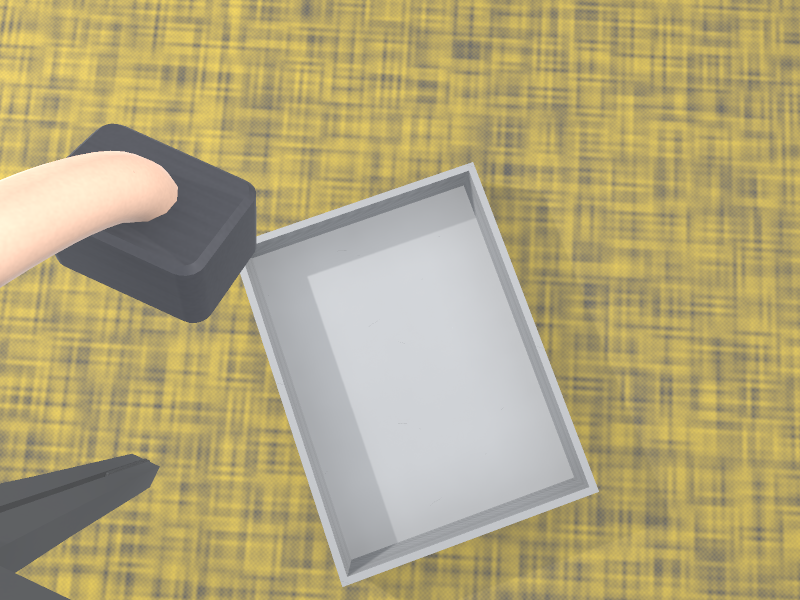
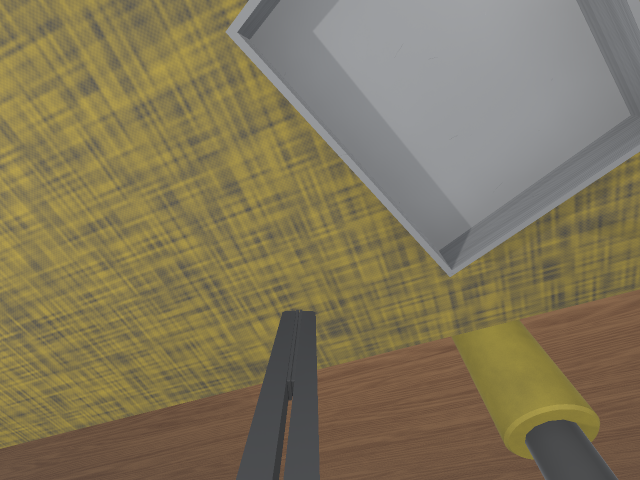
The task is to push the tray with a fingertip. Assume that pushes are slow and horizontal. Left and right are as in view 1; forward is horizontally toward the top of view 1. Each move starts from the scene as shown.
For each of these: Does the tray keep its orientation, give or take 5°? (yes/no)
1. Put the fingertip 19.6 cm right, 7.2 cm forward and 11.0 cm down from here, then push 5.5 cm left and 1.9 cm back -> yes
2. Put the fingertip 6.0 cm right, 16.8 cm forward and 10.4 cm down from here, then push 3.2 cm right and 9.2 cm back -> yes
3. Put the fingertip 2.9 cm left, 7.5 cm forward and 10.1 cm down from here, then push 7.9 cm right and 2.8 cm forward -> no
